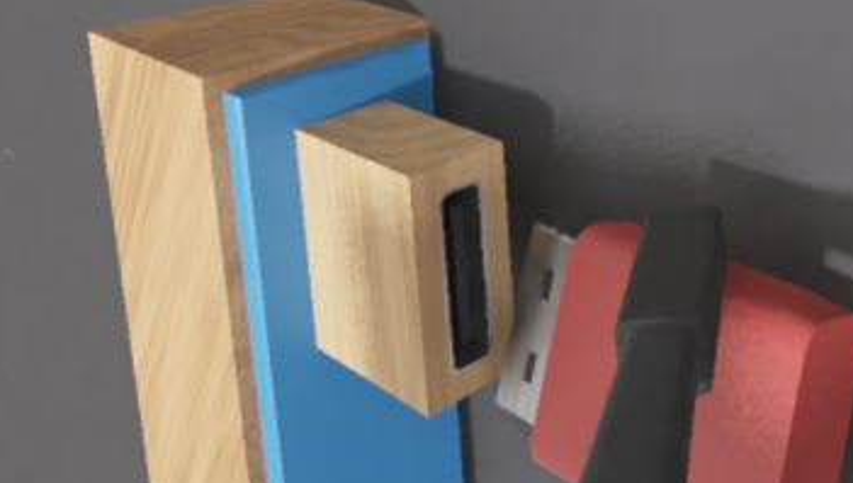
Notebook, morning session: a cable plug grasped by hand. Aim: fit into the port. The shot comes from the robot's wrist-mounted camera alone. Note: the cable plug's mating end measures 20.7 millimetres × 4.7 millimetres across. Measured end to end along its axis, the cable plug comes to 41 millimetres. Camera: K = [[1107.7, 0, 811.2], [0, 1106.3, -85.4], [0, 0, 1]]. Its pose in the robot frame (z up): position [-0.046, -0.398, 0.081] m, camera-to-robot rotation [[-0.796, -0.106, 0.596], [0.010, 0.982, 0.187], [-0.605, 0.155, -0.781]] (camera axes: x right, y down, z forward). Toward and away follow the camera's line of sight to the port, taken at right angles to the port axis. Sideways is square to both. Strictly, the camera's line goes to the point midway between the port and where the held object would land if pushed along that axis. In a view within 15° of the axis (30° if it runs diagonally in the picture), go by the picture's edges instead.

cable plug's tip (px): (529, 310)
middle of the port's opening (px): (465, 277)
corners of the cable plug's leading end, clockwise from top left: (532, 221), (563, 219), (526, 398), (493, 405)
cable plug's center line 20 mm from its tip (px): (653, 372)
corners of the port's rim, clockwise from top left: (439, 197), (478, 181), (490, 353), (453, 373)
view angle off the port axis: 42 deg
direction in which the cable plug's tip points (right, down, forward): [-0.80, -0.11, 0.60]
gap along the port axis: 3 mm
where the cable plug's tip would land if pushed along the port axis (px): (515, 303)
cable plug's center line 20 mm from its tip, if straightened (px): (653, 372)
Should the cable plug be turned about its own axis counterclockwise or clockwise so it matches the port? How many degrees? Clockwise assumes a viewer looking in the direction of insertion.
counterclockwise, 19 deg
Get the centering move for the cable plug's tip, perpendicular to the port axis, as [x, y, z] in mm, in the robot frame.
[0.0, -6.1, 6.3]
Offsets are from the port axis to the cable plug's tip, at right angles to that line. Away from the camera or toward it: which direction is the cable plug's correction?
Toward the camera.
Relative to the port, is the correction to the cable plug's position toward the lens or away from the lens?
Toward the lens
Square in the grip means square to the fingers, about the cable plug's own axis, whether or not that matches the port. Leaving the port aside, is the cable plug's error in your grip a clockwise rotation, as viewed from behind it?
Yes
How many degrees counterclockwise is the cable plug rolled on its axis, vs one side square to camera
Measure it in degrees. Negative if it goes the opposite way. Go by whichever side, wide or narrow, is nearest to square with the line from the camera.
+24
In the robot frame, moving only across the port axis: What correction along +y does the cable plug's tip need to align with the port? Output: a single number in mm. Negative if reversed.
-6
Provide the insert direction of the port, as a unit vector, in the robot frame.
[1.00, 0.00, 0.00]
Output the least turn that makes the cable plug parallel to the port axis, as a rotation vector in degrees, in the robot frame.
[0, 0, 0]
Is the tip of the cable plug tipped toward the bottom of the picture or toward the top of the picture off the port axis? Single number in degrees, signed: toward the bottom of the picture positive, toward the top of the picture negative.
0
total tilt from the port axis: 0 deg
